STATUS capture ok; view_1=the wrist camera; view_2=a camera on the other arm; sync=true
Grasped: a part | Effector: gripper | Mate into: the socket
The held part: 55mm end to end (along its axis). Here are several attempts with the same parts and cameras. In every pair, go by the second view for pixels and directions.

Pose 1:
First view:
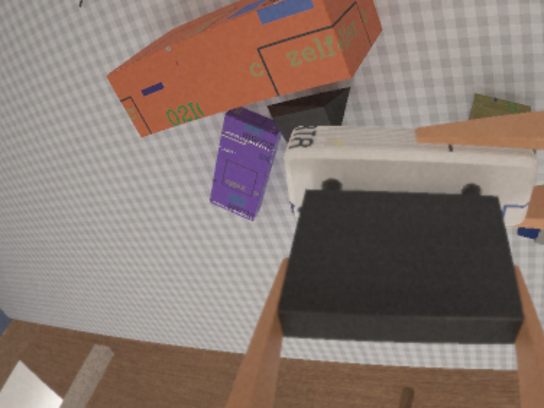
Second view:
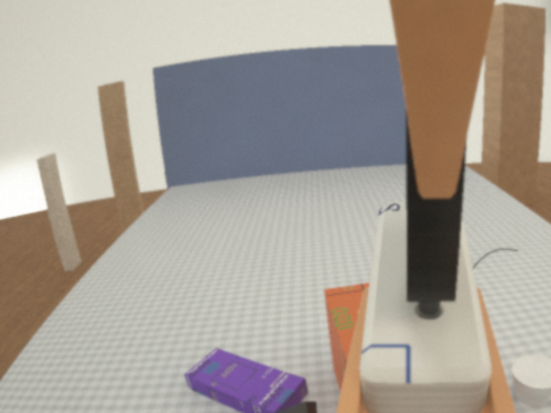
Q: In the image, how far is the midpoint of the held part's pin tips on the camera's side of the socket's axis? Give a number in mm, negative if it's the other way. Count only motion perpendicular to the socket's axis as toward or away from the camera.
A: 0.0
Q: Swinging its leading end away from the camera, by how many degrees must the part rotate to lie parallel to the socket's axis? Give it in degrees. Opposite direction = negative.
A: 0.0
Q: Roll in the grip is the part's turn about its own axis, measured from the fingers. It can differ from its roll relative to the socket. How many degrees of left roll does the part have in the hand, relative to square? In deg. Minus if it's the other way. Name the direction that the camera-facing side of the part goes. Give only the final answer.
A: 0.0
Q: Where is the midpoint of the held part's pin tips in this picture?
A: [426, 258]

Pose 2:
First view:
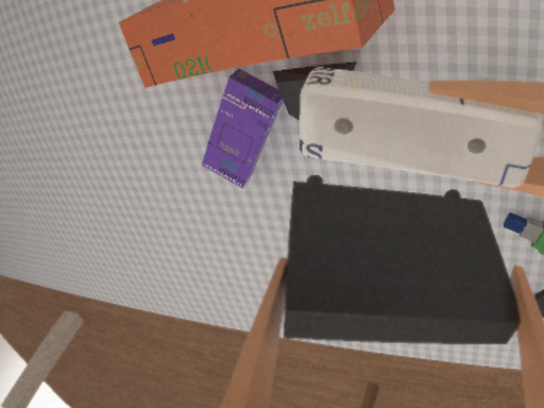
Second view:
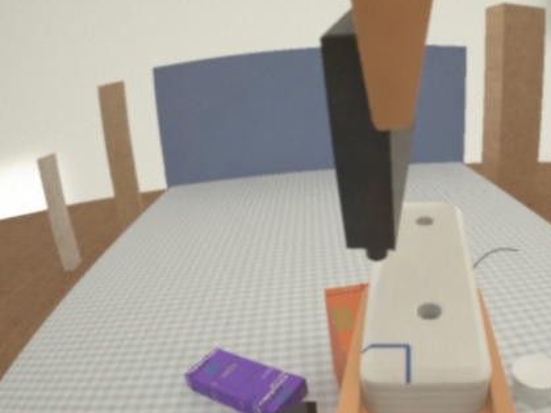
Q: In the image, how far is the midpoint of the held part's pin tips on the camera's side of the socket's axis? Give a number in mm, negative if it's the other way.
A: -6.1
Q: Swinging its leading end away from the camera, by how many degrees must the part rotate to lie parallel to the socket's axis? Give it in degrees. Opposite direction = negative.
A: -9.5
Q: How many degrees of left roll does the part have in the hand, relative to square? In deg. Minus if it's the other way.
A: +10.8
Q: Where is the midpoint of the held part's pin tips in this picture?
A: [388, 200]

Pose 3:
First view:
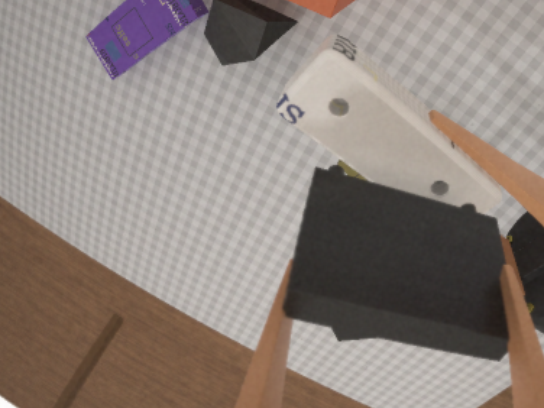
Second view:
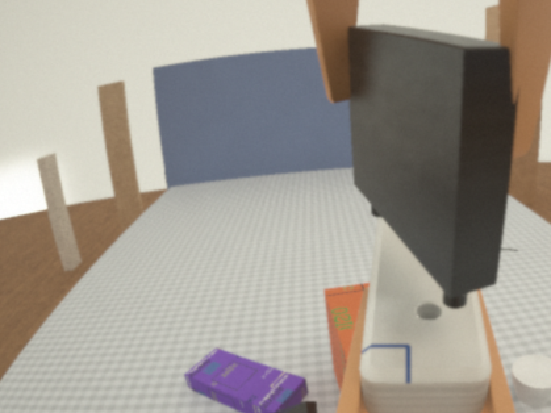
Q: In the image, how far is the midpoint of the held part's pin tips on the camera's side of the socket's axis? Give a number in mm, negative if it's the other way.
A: +9.5
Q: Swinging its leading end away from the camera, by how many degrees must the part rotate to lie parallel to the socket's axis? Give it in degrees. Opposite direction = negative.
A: 0.0
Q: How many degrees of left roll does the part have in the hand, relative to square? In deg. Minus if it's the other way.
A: +17.2
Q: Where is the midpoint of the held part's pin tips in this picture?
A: [411, 252]

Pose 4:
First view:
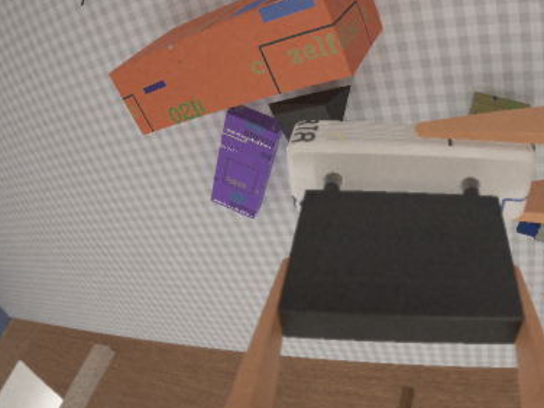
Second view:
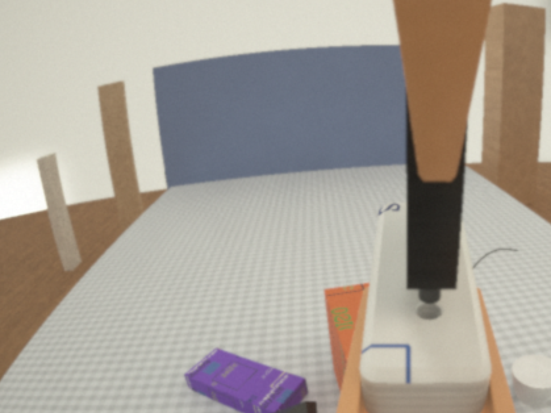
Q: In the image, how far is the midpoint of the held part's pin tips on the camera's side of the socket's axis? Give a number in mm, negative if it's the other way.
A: -0.1
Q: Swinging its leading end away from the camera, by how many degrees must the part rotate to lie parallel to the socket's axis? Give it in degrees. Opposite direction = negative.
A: 0.0
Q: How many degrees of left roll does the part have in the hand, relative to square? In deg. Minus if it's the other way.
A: 0.0
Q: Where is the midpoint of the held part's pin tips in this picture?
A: [426, 247]

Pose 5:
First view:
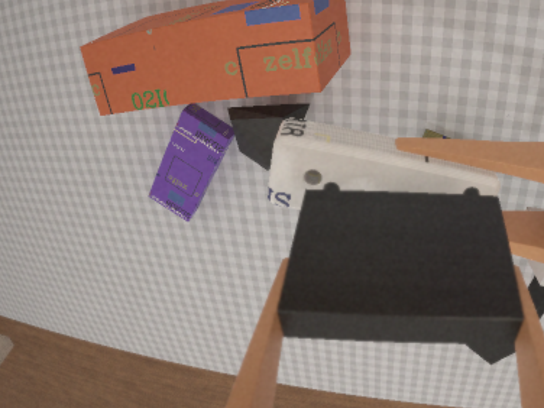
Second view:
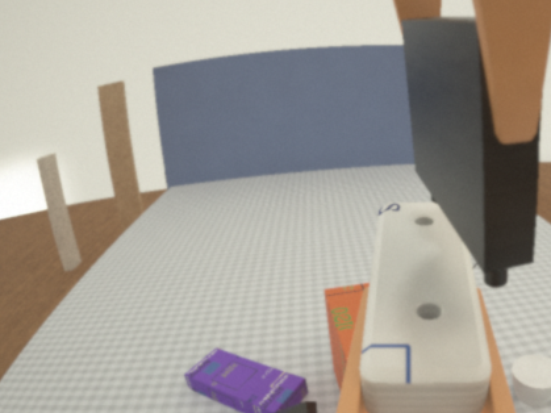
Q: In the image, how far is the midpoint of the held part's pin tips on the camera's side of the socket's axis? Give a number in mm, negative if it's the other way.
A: +5.1
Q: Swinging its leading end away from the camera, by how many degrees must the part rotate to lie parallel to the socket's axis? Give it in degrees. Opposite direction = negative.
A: +1.2
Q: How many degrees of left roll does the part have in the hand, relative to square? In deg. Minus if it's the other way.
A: 0.0
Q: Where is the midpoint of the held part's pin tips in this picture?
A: [463, 235]
